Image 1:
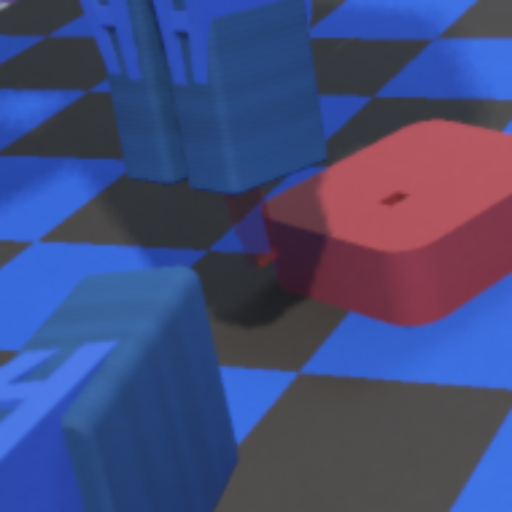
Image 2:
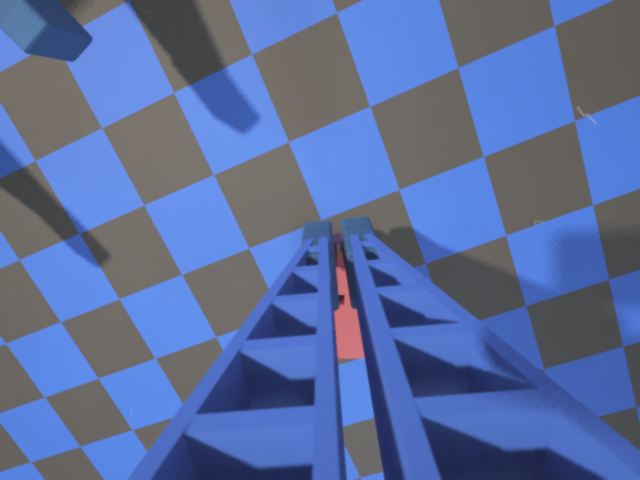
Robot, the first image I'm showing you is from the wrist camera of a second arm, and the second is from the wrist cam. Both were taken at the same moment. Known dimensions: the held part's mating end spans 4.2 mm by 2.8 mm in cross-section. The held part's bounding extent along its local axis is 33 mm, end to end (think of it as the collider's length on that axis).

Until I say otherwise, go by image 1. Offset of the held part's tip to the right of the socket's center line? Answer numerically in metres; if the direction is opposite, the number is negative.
-0.0233
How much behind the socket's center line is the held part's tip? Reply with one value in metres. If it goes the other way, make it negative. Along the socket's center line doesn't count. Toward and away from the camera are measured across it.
-0.0203
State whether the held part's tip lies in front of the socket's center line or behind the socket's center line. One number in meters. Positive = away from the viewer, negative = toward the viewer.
-0.0203
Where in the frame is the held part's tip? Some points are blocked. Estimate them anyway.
[263, 260]
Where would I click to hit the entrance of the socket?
[393, 198]
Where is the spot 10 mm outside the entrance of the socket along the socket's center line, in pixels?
[384, 146]
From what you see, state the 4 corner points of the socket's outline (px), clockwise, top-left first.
[377, 201], [396, 191], [410, 194], [391, 205]
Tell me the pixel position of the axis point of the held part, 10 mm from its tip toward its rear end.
[246, 205]
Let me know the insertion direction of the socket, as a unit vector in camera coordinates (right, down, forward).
[0.09, 0.87, 0.49]
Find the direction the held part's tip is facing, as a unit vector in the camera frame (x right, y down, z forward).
[0.16, 0.86, 0.49]
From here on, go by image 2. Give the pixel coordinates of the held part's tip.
[337, 237]
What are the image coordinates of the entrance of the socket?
[340, 299]
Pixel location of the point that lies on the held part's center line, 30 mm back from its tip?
[340, 256]
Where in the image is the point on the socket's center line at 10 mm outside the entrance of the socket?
[340, 310]
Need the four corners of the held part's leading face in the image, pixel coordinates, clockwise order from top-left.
[333, 232], [339, 232], [340, 241], [334, 242]
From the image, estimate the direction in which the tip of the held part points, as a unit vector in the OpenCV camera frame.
[0.01, -0.24, 0.97]
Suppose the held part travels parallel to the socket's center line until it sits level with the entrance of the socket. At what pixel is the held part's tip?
[337, 235]
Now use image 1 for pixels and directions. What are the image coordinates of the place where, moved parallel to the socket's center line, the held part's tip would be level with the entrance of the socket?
[267, 274]
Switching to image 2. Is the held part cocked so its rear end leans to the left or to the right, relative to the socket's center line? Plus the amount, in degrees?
Right, 3 degrees
